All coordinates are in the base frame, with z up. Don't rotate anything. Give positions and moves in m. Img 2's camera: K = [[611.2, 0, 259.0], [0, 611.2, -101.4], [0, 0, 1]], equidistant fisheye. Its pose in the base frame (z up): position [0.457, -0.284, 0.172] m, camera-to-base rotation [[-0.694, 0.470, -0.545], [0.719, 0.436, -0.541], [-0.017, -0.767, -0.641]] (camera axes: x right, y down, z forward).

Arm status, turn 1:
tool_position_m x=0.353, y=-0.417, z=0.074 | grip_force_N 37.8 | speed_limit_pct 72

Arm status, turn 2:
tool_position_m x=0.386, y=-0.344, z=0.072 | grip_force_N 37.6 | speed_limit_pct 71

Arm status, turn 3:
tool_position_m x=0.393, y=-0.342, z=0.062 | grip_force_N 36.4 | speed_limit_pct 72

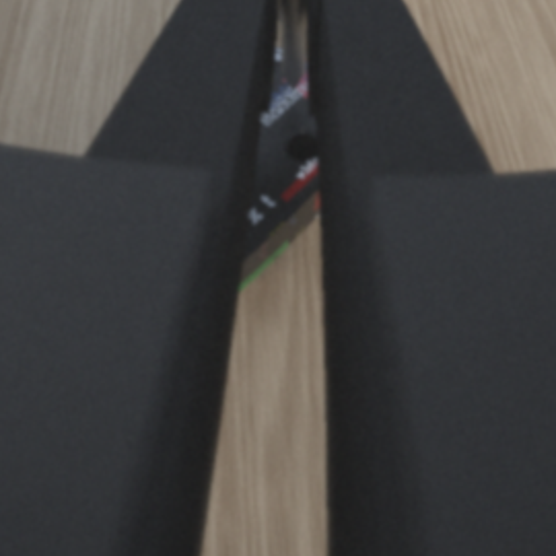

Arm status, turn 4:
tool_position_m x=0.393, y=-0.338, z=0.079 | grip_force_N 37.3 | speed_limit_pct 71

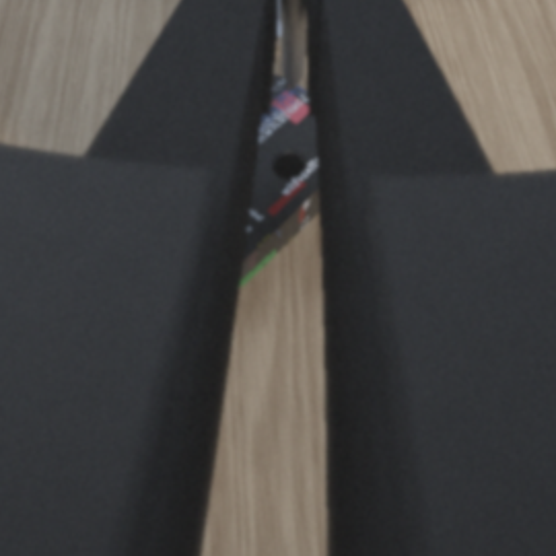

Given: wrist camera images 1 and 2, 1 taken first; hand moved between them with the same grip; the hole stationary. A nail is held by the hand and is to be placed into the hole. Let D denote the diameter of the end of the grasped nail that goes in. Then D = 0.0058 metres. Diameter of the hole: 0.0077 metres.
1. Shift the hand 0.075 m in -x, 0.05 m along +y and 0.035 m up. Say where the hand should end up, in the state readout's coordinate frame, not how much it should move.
x=0.318, y=-0.288, z=0.114
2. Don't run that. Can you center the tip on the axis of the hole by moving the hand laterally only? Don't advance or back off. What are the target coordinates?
x=0.401, y=-0.331, z=0.079
